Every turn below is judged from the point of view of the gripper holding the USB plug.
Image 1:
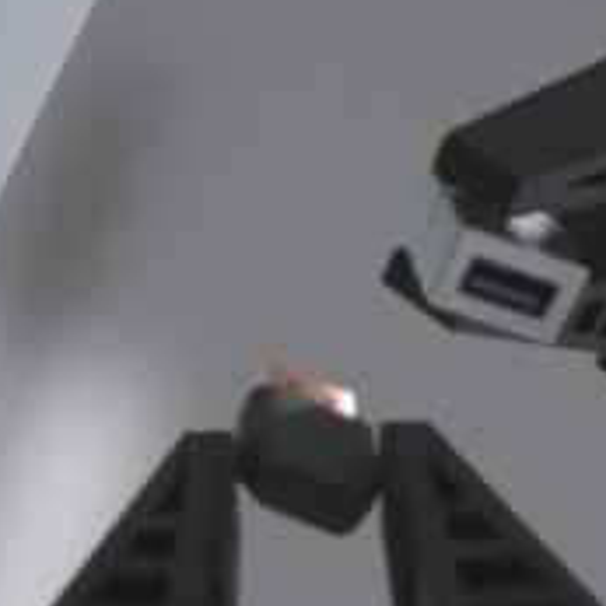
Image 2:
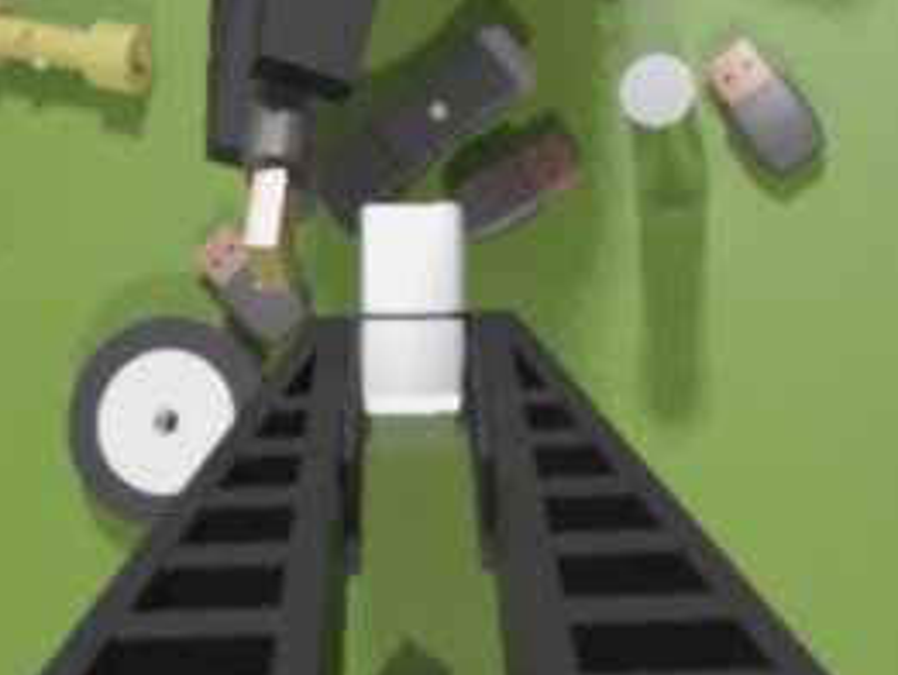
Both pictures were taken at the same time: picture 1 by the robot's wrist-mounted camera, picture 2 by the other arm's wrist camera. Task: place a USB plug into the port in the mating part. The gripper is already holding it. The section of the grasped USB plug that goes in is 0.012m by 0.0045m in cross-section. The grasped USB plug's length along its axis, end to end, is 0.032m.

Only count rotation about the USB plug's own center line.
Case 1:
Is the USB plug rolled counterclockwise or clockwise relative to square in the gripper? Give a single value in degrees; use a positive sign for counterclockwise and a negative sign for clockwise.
-27
